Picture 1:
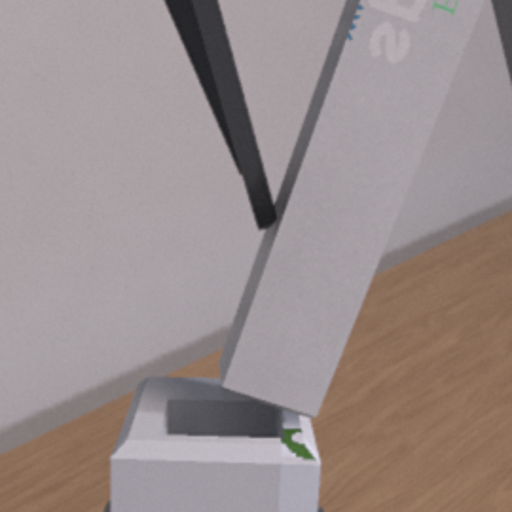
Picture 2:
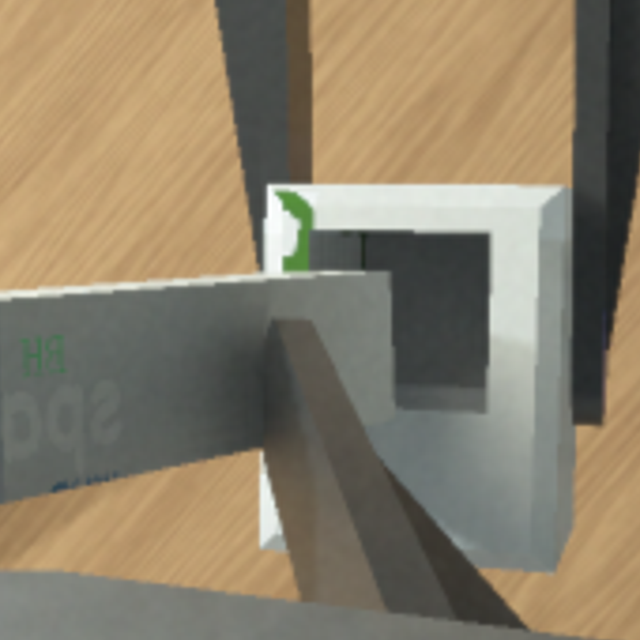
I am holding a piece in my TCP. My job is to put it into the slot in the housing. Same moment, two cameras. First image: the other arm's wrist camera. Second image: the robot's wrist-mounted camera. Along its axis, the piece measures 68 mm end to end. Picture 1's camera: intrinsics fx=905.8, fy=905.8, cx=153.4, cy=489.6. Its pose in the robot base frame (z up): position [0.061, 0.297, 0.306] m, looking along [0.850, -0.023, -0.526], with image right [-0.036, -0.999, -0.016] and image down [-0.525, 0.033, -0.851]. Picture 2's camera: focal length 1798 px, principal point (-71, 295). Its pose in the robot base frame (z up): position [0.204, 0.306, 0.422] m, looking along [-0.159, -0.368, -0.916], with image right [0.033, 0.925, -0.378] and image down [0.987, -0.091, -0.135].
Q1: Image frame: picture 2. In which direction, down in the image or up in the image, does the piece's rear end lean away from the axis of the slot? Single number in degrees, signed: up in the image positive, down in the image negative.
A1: -1
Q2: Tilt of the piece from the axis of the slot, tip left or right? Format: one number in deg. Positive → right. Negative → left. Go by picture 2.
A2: 17
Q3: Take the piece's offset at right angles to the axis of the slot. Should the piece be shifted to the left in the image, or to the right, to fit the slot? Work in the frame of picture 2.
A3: It should be shifted to the right.
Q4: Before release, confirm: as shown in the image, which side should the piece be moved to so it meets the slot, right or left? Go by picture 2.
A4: Right
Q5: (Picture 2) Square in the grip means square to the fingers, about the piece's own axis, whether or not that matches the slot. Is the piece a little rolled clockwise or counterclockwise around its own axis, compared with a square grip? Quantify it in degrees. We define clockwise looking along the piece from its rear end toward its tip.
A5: 5° counterclockwise
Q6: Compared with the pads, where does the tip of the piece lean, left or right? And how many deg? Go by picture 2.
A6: 36° right
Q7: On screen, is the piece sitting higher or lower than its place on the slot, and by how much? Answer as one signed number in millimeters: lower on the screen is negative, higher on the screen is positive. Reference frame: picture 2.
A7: -2.3 mm
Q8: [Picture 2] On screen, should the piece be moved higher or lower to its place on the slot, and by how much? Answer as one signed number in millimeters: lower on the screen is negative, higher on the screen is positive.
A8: +2.3 mm
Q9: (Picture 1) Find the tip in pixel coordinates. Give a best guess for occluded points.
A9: (263, 392)
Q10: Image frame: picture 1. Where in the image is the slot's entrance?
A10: (222, 417)
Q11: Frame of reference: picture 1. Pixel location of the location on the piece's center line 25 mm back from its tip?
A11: (326, 225)
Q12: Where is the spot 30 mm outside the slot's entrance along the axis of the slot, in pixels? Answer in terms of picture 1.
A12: (229, 204)
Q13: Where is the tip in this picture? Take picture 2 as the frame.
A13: (327, 344)
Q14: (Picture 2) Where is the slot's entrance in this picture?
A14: (396, 319)
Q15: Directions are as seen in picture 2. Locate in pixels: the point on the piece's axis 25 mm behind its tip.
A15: (188, 363)
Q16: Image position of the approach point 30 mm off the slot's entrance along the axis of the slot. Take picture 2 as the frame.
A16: (340, 334)
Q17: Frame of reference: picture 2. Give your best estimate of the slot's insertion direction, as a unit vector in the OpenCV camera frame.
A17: [0.39, -0.03, 0.92]
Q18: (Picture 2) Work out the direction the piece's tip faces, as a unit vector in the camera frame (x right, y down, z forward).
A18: [0.65, -0.04, 0.76]
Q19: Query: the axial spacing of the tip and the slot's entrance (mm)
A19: 3.3
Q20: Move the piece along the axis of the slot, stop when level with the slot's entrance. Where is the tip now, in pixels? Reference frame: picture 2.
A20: (334, 342)
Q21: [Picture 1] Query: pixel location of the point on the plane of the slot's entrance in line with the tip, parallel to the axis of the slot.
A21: (262, 413)
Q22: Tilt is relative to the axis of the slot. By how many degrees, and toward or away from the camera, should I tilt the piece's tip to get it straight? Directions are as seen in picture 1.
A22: 2 degrees, away from the camera.
